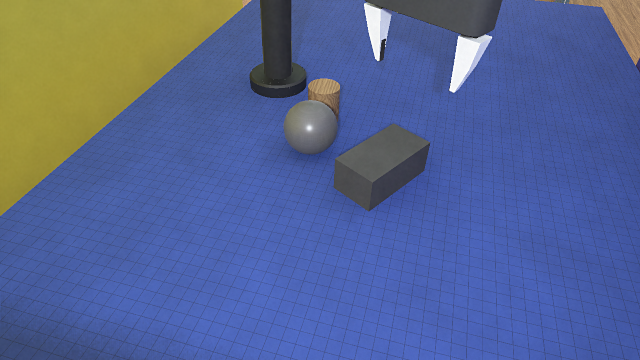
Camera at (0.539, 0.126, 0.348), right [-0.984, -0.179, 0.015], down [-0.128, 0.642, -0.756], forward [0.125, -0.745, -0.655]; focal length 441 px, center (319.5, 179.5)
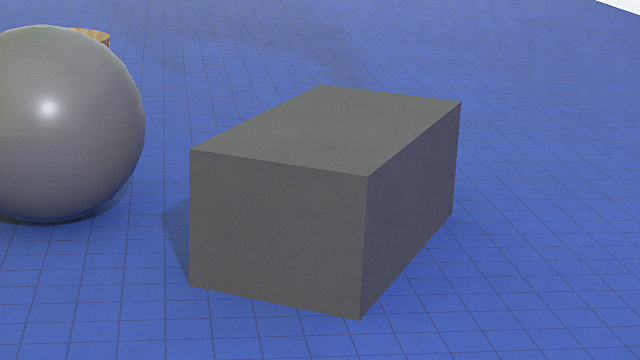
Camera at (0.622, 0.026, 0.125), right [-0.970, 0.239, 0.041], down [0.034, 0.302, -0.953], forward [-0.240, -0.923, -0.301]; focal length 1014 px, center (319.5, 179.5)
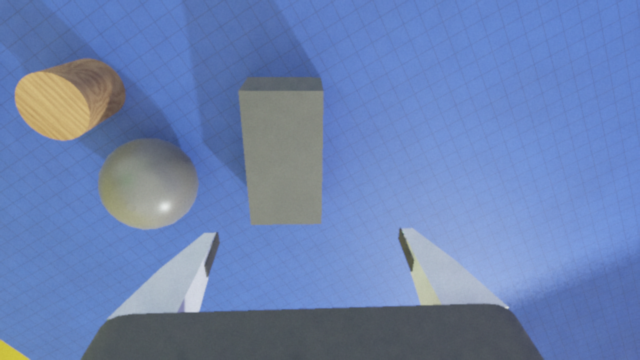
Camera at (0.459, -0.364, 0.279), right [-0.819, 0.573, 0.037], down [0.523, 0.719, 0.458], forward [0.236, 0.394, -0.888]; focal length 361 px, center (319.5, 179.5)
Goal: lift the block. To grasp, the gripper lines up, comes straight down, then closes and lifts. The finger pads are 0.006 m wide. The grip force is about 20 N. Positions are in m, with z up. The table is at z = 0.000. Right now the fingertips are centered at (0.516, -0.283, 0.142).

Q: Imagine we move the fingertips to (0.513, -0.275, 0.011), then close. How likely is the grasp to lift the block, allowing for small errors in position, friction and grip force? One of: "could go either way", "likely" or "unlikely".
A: unlikely
